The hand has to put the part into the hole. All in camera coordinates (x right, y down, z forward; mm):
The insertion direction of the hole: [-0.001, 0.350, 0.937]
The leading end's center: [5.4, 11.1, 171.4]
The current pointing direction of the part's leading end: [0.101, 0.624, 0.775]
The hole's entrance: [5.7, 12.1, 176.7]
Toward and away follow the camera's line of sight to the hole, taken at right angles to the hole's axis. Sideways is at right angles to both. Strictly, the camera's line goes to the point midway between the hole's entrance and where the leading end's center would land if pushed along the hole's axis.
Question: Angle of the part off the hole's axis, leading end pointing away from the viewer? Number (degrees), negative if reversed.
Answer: -18

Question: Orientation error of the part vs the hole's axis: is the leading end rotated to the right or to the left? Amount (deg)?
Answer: 8° right

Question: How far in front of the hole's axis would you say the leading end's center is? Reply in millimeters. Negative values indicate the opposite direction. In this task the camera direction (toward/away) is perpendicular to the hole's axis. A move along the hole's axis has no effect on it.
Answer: +1.0
